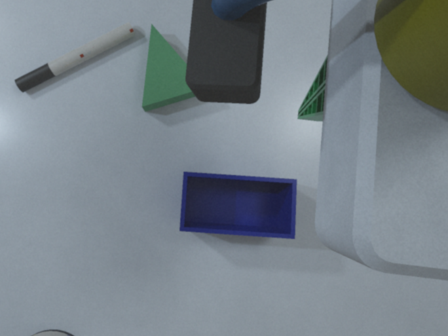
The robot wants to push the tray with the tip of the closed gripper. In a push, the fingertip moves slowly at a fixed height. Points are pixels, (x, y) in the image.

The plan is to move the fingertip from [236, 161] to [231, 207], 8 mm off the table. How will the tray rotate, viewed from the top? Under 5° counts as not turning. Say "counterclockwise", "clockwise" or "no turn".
no turn
